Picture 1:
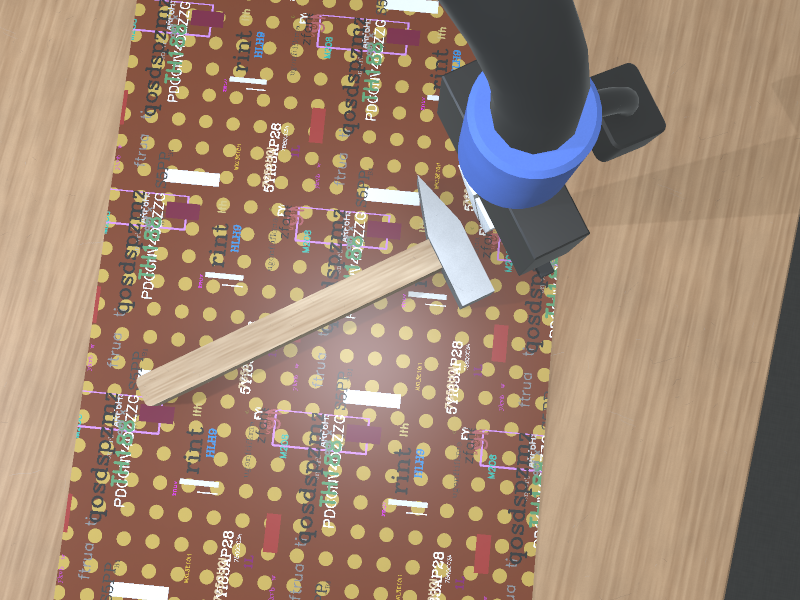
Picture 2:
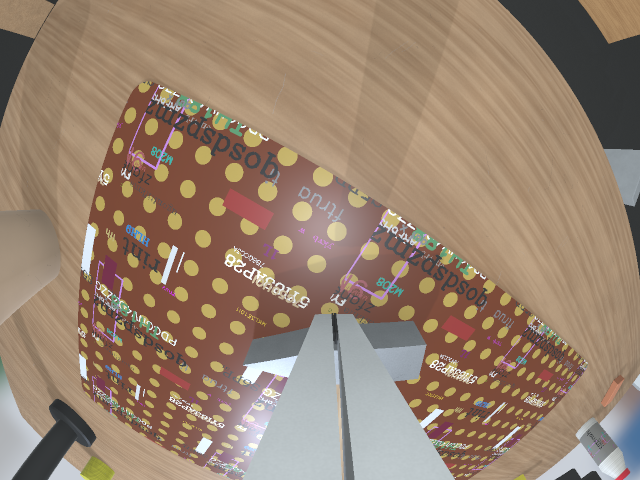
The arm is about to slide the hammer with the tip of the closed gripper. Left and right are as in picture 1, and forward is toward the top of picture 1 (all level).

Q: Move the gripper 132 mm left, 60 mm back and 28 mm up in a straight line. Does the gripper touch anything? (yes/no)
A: yes
